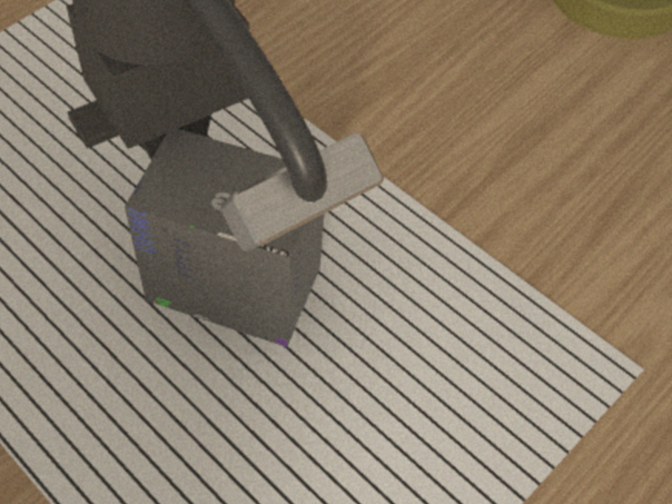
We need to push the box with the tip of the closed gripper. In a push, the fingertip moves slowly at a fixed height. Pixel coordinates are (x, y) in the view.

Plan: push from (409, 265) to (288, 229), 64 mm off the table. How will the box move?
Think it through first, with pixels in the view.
In the view, it goes mostly left.
The center of mass is at (230, 240). Projected to the push's height, it's at (228, 211).
The push's line passes through the center of mass.
Pushing left, through the center of mass, slides it with almost no turn.
Answer: It slides along with almost no turn.
